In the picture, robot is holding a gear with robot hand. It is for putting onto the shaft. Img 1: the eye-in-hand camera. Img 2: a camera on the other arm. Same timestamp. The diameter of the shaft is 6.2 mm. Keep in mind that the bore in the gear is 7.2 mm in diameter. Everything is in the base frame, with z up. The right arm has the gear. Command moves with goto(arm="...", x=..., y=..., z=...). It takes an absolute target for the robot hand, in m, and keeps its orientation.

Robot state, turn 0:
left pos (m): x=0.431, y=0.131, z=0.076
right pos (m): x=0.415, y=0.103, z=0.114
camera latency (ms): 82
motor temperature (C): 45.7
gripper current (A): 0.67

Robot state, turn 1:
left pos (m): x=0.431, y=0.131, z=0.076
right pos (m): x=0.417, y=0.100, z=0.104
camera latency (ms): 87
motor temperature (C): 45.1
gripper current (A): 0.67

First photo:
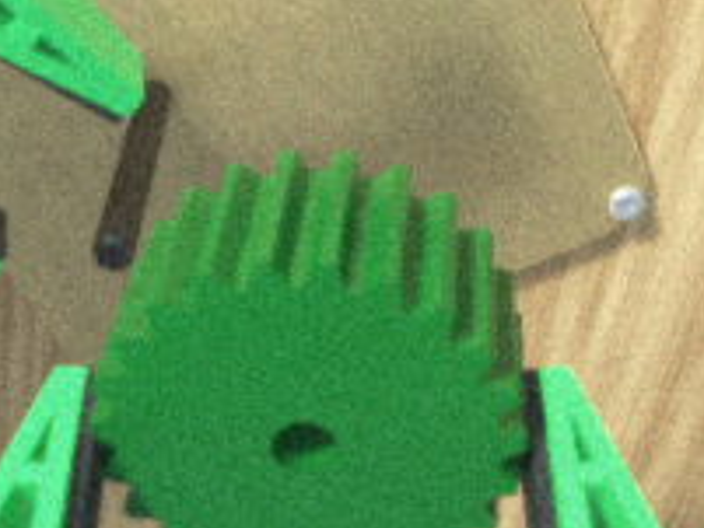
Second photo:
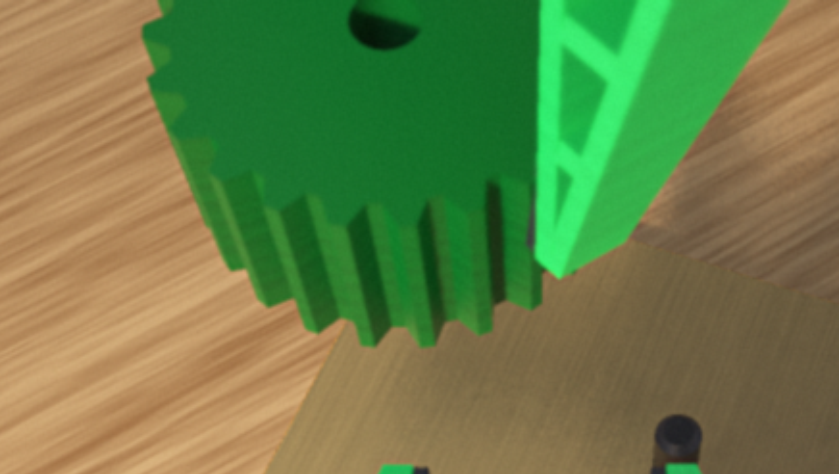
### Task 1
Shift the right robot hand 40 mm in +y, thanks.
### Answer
goto(arm="right", x=0.417, y=0.140, z=0.104)

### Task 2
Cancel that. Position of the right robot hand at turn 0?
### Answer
x=0.415, y=0.103, z=0.114

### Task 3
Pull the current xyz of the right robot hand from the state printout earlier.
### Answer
x=0.417, y=0.100, z=0.104
